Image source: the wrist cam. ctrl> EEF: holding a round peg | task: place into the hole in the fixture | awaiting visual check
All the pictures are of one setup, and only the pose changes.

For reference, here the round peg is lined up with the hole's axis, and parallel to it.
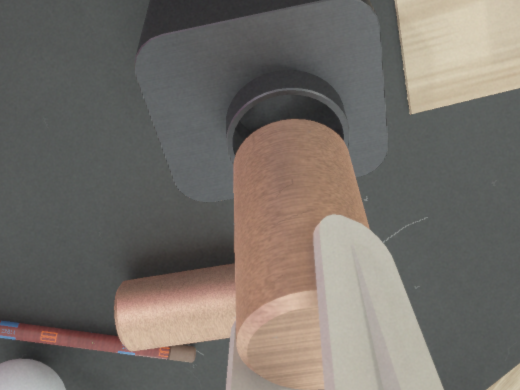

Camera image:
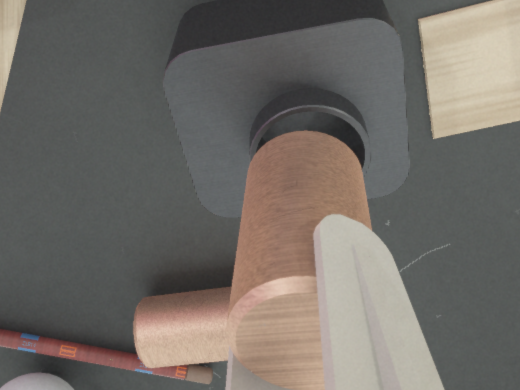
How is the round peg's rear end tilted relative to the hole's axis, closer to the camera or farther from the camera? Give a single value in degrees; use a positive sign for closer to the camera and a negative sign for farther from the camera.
4

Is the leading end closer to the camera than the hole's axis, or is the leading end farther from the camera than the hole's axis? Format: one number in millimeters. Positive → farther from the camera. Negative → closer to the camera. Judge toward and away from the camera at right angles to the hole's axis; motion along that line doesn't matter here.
-0.9

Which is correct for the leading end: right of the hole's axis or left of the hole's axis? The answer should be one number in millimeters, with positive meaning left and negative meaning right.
2.1

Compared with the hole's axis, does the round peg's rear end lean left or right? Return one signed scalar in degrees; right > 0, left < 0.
-3
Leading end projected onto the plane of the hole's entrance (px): (302, 157)
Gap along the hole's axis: 9.8 mm

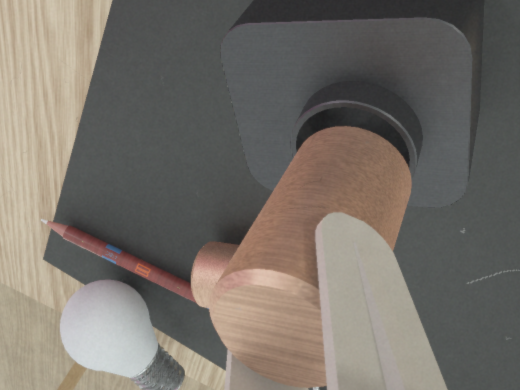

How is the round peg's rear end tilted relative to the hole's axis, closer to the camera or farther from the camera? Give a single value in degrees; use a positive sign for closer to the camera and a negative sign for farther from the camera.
6

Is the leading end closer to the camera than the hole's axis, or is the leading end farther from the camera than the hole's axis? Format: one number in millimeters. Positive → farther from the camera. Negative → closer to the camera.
0.1

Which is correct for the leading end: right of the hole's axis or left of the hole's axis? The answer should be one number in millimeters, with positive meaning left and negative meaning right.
-2.2

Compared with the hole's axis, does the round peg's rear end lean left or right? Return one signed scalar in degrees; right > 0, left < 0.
-2
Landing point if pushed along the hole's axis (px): (358, 158)
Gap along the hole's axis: 6.9 mm
